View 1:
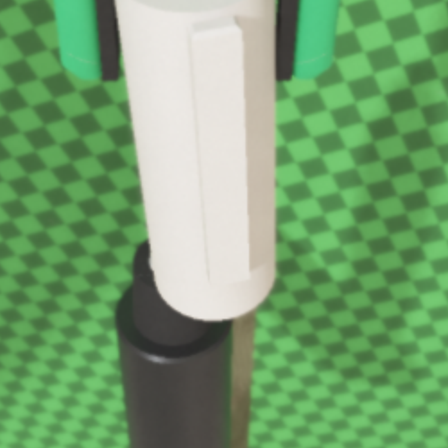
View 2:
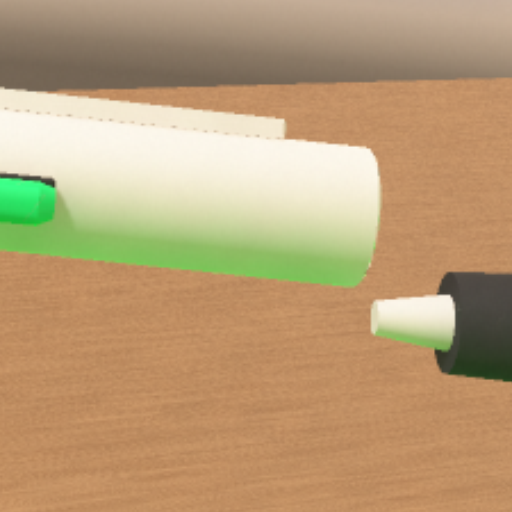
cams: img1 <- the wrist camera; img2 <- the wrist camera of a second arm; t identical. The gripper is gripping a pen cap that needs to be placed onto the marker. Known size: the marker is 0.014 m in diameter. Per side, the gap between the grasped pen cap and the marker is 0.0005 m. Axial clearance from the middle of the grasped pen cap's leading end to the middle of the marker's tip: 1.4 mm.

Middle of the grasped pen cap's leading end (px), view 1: (214, 271)
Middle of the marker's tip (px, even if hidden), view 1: (169, 222)
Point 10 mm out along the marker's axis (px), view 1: (167, 177)
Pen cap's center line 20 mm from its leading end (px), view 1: (208, 180)
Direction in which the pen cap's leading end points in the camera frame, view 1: [0.06, 0.65, 0.76]
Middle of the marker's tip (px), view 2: (374, 317)
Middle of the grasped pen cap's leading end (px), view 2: (360, 217)
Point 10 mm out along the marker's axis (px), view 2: (294, 312)
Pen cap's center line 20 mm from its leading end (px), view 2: (205, 200)
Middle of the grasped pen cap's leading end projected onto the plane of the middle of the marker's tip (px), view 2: (371, 218)
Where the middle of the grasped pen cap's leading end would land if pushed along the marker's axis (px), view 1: (214, 277)
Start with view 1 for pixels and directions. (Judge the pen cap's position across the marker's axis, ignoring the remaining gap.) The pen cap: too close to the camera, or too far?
Too close
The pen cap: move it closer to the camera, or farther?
Farther
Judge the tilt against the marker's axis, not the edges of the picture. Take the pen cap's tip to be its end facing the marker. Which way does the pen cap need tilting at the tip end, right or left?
Left
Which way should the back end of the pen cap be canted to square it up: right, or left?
It should be canted right.
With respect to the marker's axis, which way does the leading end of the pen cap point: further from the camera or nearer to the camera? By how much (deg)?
2.6° further
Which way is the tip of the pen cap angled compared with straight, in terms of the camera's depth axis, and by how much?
Away from the camera, 2.6°
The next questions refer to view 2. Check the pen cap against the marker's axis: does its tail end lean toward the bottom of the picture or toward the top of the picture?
Up
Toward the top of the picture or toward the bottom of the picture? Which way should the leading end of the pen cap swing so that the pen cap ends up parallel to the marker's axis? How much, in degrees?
2.0° up
